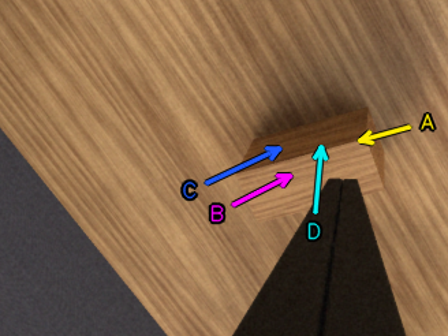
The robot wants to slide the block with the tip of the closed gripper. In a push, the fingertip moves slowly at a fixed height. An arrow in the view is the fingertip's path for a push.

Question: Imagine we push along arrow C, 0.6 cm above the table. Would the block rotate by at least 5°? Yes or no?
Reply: Yes
